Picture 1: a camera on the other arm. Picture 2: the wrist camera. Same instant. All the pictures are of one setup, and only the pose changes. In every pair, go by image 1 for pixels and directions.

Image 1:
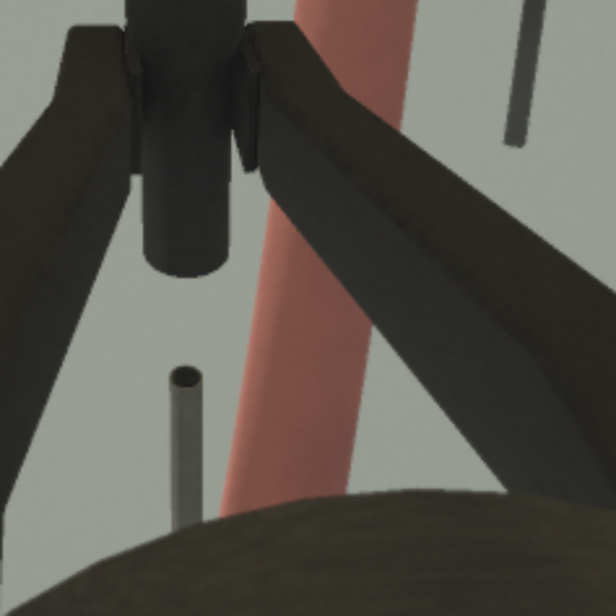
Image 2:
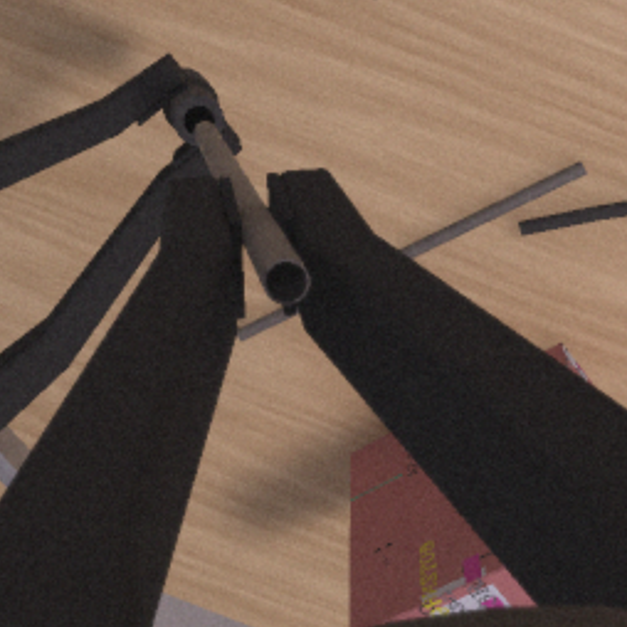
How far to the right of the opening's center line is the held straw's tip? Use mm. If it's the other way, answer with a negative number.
0.0

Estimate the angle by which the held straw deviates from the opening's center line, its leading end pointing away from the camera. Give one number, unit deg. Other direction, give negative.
0

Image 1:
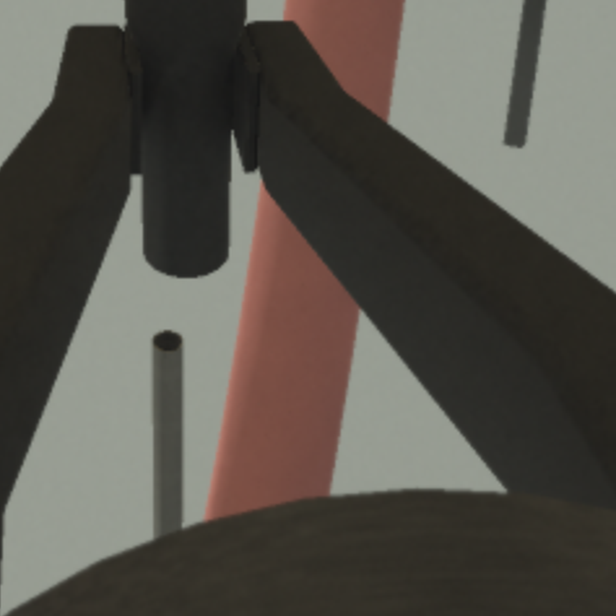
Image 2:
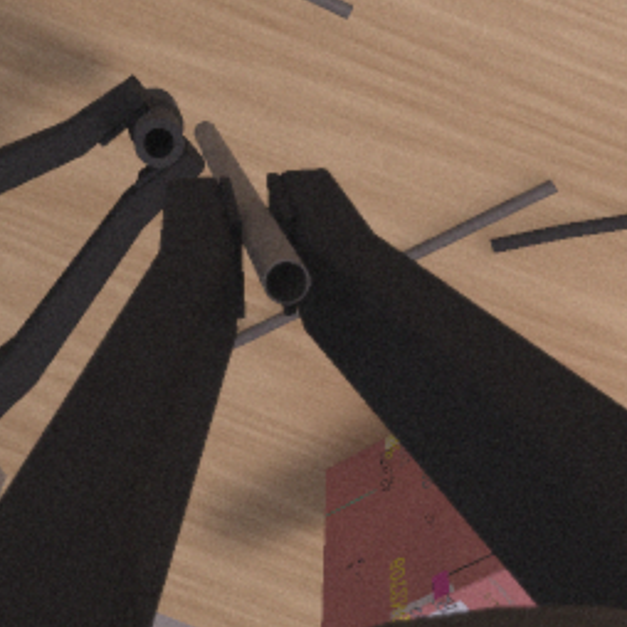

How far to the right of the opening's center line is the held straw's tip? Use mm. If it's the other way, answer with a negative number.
-2.9

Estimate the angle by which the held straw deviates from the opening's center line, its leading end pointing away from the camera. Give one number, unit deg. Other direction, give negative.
0

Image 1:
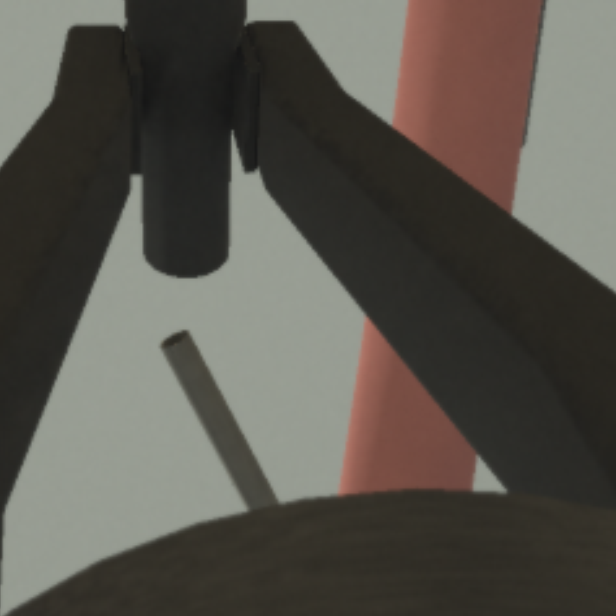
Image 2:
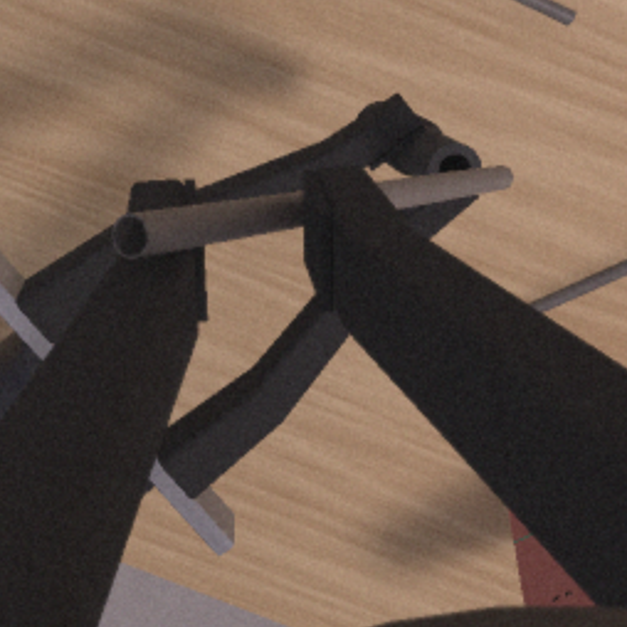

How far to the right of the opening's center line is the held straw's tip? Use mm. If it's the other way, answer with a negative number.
-1.8

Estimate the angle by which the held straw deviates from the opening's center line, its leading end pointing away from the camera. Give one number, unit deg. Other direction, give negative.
+22

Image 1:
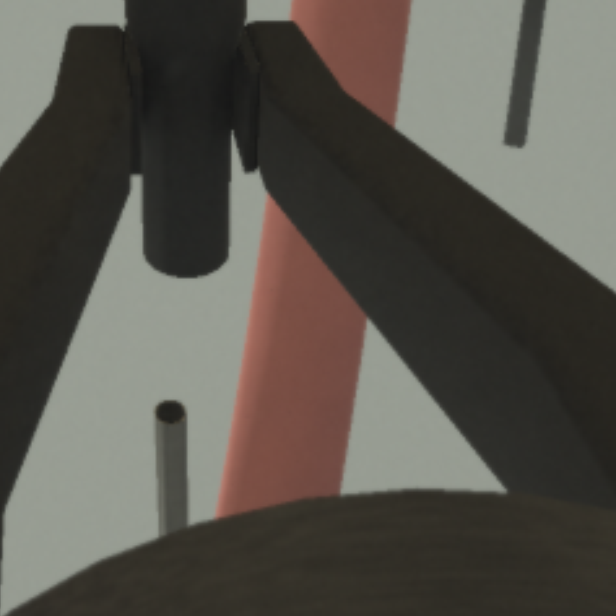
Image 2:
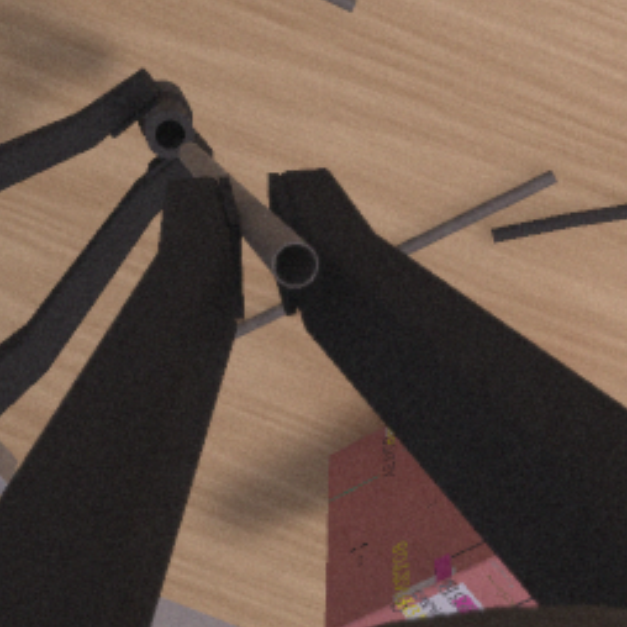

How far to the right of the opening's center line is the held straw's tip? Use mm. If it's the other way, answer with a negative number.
-2.5

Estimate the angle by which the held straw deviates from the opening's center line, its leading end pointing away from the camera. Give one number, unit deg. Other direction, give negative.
-3

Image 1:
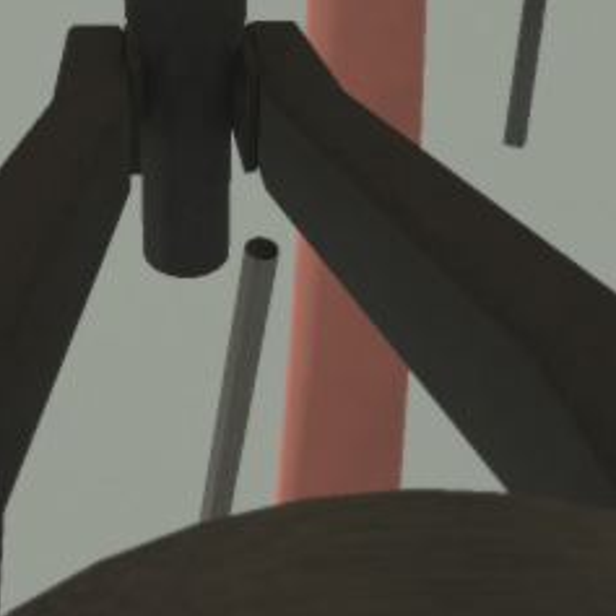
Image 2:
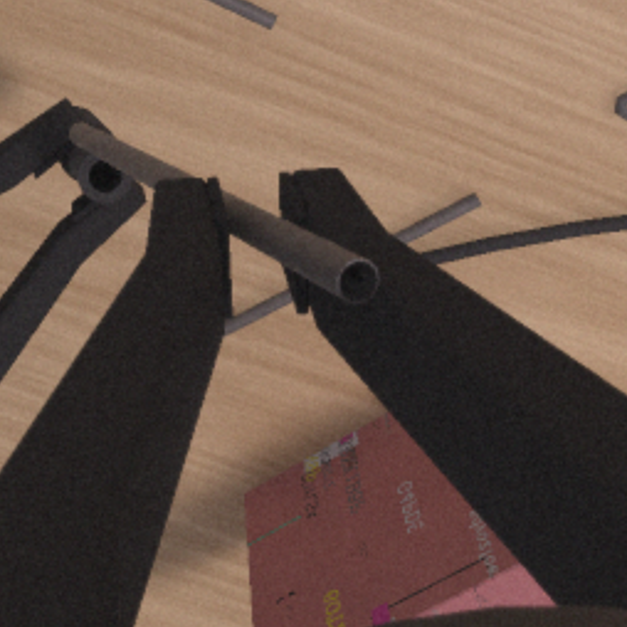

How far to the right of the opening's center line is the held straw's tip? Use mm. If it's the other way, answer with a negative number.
+10.9

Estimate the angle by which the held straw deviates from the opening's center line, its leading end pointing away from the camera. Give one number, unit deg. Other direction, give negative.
-5

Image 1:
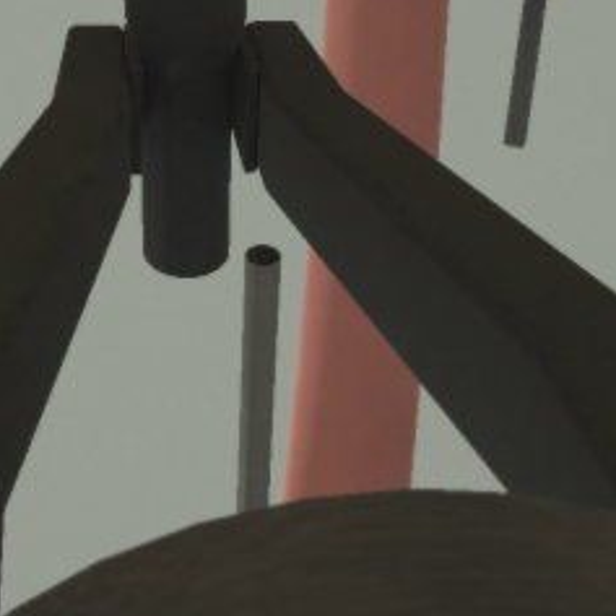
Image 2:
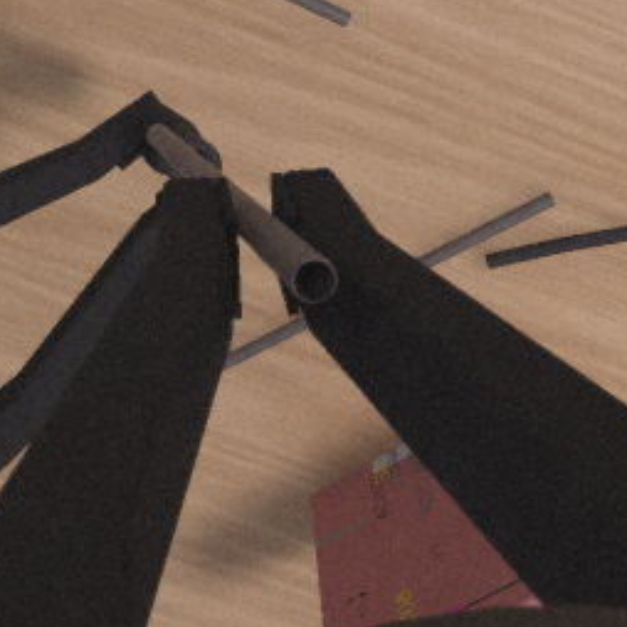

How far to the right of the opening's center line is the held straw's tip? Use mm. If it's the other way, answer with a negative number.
+11.0

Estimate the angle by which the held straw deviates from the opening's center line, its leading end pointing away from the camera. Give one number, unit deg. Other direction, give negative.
0
